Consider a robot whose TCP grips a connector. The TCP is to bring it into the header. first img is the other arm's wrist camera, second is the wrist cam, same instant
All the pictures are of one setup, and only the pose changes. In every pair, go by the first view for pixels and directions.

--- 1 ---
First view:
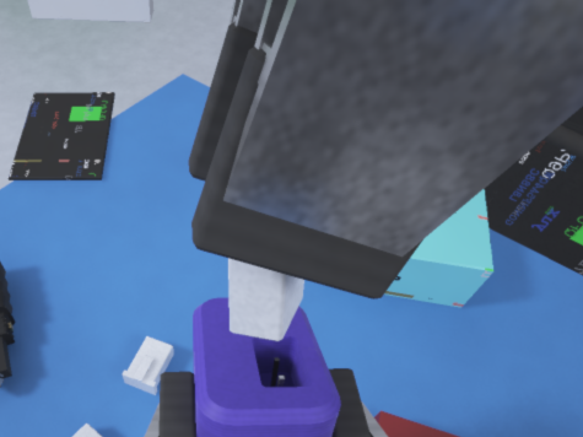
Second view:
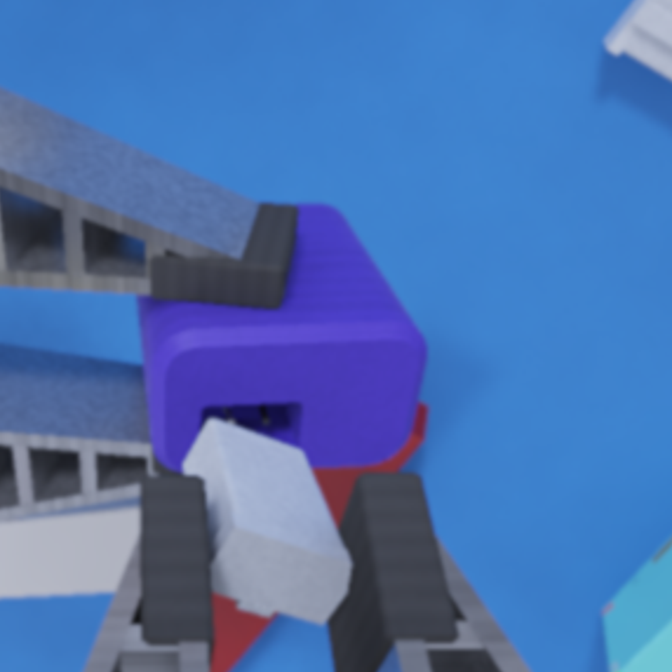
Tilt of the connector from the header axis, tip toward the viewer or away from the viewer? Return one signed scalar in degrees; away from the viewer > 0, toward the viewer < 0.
-0.4

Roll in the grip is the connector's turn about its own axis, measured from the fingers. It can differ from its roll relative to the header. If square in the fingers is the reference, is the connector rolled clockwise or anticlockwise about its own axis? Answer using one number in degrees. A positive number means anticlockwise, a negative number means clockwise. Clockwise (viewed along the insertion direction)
-25.2

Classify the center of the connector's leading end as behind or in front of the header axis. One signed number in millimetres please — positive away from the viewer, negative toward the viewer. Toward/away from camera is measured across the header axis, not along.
-3.3
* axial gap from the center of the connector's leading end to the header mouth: 9.8 mm

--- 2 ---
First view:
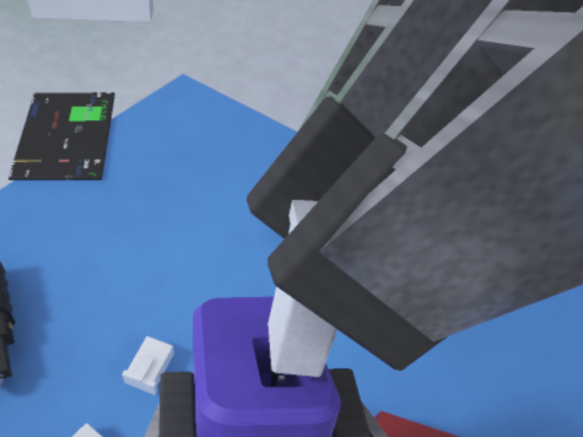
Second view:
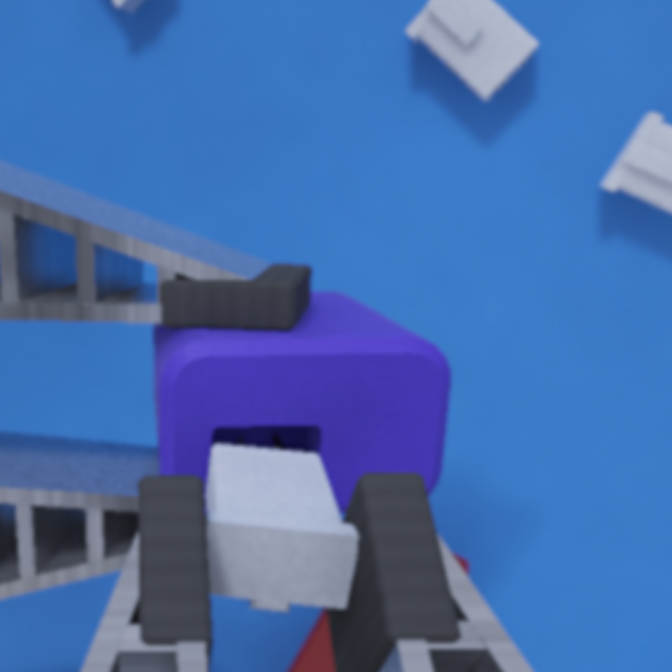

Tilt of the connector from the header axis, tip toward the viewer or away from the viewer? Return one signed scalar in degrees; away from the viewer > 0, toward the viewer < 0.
+2.7

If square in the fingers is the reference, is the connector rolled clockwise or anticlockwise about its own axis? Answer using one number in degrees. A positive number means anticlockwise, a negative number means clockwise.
-5.5

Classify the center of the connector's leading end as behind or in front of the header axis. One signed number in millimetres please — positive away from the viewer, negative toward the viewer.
-0.4
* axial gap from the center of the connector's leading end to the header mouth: 2.7 mm

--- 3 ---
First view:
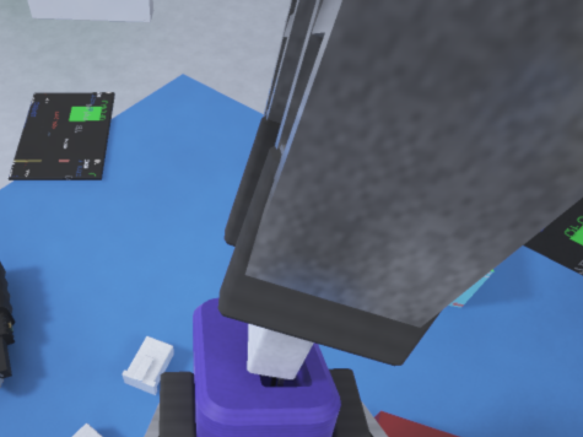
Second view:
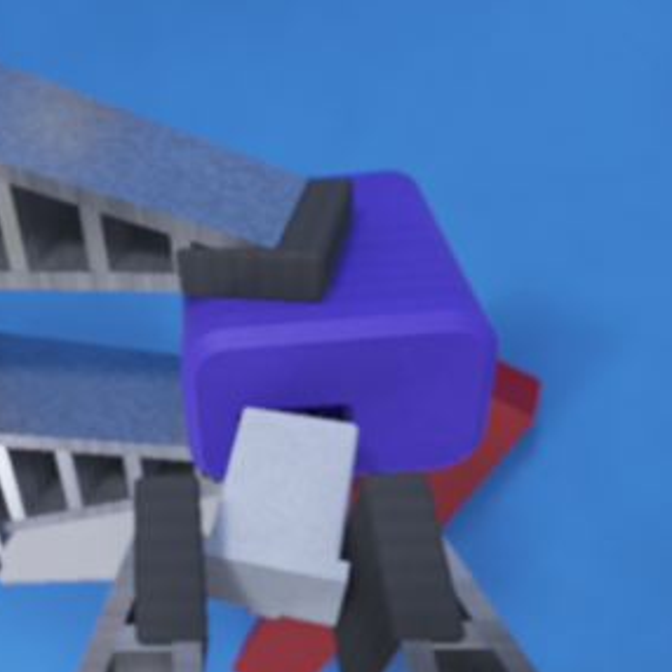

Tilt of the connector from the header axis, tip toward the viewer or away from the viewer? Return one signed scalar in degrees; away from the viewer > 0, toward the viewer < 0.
+11.2

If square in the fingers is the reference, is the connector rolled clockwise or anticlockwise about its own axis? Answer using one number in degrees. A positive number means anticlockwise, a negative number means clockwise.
+1.6

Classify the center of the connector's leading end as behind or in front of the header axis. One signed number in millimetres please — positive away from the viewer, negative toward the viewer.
-0.4
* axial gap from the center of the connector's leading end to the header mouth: 2.7 mm

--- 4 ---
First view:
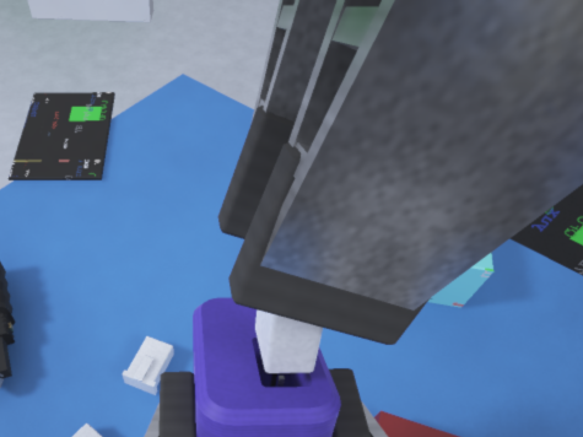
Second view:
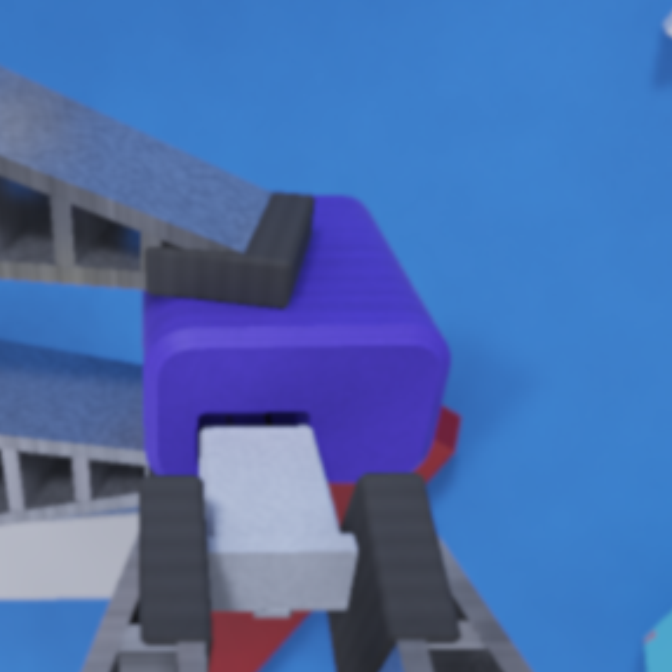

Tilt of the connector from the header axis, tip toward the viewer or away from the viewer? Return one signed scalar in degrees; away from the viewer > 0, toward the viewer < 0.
+0.2

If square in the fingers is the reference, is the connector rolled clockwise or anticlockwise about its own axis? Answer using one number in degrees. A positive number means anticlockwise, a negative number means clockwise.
+0.2

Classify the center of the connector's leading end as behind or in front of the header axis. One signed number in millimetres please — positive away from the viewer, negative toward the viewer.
0.0
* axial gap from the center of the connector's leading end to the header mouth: 2.1 mm

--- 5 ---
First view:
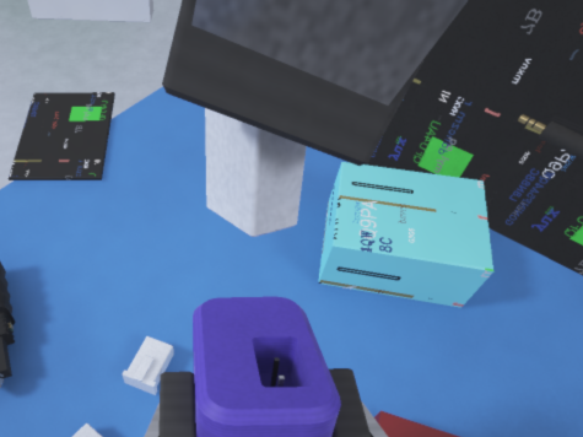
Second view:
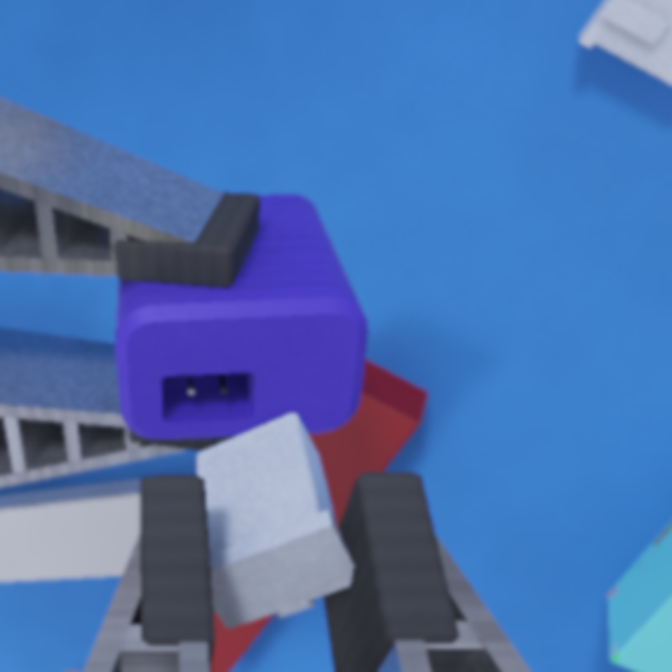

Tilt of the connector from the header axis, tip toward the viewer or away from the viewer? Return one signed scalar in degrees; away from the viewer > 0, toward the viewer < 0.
+1.4

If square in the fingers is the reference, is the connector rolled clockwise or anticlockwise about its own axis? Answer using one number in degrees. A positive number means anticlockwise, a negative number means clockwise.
+28.0

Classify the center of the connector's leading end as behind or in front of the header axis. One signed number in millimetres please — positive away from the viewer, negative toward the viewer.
+2.7
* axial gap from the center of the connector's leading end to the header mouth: 20.4 mm
